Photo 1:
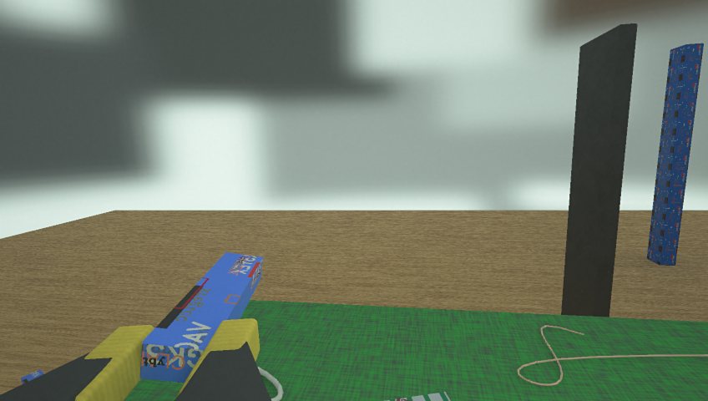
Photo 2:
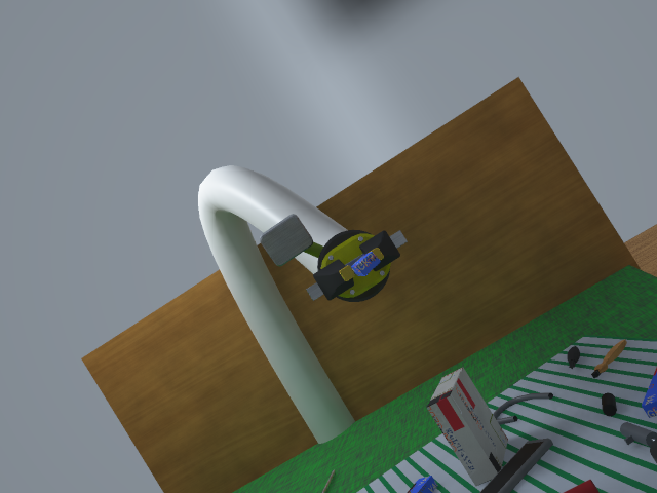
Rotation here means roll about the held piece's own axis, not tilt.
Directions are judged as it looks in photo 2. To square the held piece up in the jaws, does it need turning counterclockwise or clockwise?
Clockwise
